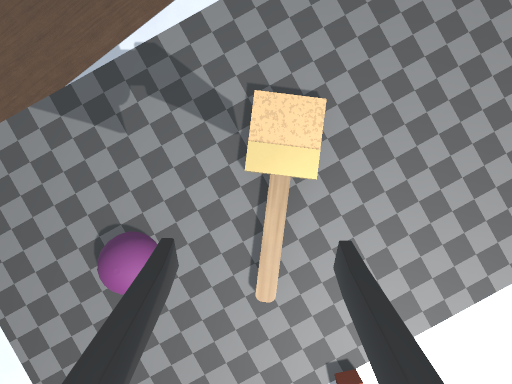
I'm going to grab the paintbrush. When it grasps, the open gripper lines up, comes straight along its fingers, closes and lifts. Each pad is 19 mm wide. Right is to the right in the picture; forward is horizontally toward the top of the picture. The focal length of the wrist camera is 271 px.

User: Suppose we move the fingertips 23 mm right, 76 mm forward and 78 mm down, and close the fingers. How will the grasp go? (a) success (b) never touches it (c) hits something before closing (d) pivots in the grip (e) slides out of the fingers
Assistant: b

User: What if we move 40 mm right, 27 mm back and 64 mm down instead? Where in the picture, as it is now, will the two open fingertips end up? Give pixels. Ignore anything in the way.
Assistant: (256, 269) and (364, 270)

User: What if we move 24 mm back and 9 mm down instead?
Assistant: (181, 293) and (330, 295)

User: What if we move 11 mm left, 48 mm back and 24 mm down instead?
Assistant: (169, 323) and (305, 324)

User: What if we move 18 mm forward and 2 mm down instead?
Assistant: (177, 216) and (334, 219)

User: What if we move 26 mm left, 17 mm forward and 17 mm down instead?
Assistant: (139, 216) and (281, 218)

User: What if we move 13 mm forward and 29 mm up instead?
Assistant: (154, 237) and (357, 240)

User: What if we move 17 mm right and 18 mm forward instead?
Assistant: (209, 217) and (368, 219)

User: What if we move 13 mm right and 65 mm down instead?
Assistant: (218, 232) and (327, 234)
